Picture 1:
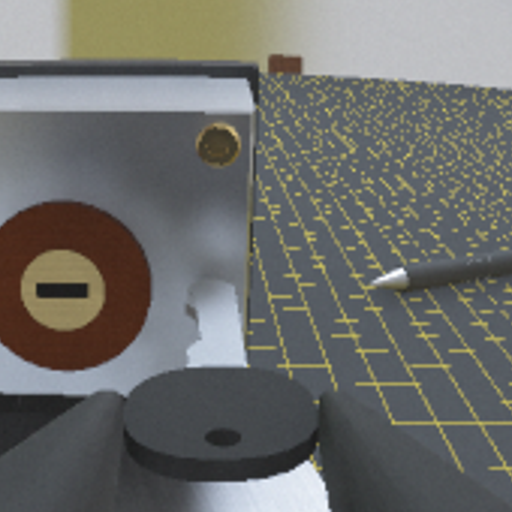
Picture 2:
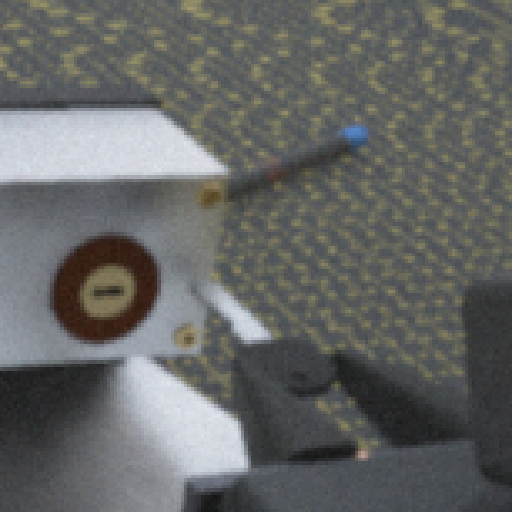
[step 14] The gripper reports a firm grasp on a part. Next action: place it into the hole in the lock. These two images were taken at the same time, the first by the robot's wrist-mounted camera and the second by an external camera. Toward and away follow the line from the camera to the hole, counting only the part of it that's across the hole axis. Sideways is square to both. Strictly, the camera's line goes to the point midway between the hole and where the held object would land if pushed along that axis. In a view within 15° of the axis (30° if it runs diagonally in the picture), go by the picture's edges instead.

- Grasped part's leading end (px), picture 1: (208, 284)
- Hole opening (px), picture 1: (62, 290)
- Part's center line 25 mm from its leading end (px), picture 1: (214, 350)
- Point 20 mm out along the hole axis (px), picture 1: (40, 337)
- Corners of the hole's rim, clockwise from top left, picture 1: (36, 282), (88, 283), (88, 298), (37, 298)
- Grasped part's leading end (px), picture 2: (195, 281)
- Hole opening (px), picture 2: (107, 292)
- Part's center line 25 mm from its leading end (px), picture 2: (243, 328)
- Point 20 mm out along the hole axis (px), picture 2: (140, 328)
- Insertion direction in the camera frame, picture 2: [-0.34, -0.37, 0.87]
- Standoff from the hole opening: 0.2 mm
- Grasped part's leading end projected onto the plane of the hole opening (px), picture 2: (195, 281)
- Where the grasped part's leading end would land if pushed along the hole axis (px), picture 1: (208, 284)
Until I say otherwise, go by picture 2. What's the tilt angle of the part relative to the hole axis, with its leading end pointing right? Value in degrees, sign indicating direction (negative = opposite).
-1
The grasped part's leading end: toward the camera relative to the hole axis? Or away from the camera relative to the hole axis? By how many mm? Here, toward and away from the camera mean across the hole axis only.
Away, 15.9 mm
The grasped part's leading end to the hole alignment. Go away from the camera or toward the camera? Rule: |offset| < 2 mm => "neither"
Toward
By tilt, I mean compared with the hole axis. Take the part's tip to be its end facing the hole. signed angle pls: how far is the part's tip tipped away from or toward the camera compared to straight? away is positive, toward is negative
-3°
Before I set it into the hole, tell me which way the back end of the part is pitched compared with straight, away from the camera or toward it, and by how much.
Away from the camera by 3°
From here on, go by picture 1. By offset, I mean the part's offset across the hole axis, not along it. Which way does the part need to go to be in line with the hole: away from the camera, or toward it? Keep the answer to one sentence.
It needs to go away from the camera.
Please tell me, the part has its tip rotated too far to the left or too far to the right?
Too far to the left.
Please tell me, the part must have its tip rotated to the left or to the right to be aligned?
To the right.
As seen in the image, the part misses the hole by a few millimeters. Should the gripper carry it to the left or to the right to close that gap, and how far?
To the left, 22.5 mm
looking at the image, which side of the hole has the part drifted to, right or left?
right
